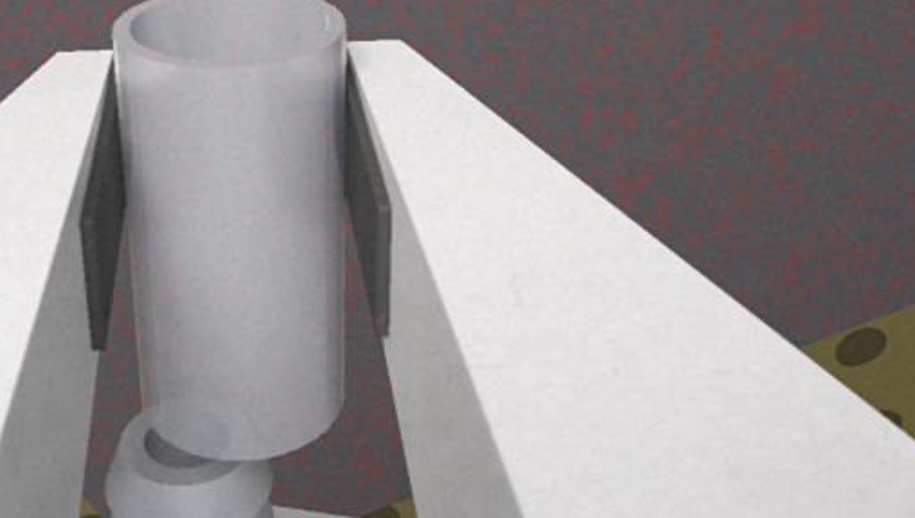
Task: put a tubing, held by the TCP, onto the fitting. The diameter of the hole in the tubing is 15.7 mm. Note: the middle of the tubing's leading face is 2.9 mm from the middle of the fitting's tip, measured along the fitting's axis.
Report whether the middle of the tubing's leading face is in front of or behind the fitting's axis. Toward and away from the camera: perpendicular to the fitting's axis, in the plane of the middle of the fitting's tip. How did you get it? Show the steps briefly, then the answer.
Leading end at (243, 394), fitting at (186, 439)
Gap along the axis ≈ 2.9 mm
Pushed straight on, it lands at (244, 420)
Its miss has a component of 15.1 px away from the viewer
Scale that way ≈ 7.25 px/mm
Offset = 15.1 / 7.25 = 2.1 mm
So: behind

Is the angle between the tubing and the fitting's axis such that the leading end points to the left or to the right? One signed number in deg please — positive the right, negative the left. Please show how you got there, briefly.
Leading end at (243, 394)
30 mm back along its center line: (231, 90)
If it were straight, that would be at (231, 90)
The difference has a component of 0.0 px to the right
At about 12.39 px/mm, that's 0.0 / 12.39 = 0.0 mm
Its rear end leans asin(0.0 / 30) = 0° that way
So: 0

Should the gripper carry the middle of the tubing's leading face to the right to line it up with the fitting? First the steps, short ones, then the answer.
Leading end at (243, 394), fitting at (186, 439)
Gap along the axis ≈ 2.9 mm
Pushed straight on, it lands at (244, 420)
Its miss has a component of 58.3 px to the right
Scale that way ≈ 11.05 px/mm
Offset = 58.3 / 11.05 = 5.3 mm
So: no
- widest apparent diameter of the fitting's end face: 134 px
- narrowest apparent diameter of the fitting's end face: 88 px
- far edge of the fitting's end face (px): (186, 397)
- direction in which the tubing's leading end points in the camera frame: [0.02, 0.92, 0.39]
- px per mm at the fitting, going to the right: 11.2
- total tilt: 0 deg
